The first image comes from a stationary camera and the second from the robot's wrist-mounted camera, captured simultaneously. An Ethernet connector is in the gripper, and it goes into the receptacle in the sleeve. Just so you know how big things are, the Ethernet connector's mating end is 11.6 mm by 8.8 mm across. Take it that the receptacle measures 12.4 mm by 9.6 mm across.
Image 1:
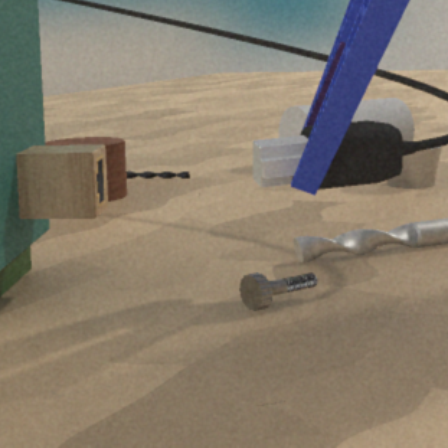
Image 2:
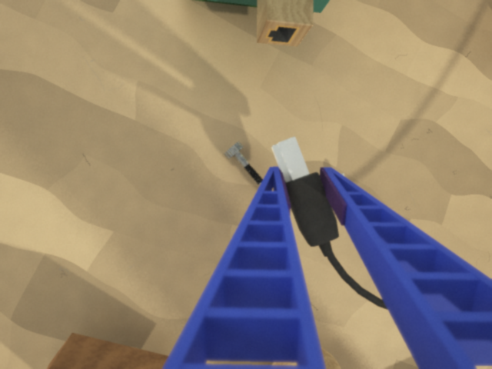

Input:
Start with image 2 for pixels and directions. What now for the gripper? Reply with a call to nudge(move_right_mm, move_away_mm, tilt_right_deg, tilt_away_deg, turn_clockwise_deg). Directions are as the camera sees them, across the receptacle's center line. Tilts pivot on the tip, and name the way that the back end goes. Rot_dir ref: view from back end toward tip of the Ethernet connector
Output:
nudge(-0.8, 4.2, -21, -4, 11)
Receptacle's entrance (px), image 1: (100, 180)
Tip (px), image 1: (256, 164)
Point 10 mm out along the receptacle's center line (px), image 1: (135, 180)
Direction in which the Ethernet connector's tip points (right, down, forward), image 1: [-0.99, 0.10, -0.11]
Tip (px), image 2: (285, 141)
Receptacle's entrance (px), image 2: (283, 34)
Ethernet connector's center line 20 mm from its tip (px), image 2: (303, 190)
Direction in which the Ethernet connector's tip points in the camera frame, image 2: [-0.35, -0.93, 0.04]
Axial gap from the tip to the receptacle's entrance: 44.3 mm
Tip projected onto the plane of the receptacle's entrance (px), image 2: (285, 29)
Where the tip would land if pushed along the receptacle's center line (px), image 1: (99, 166)

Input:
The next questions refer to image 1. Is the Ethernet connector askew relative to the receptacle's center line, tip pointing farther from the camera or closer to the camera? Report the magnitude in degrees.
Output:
21 degrees closer
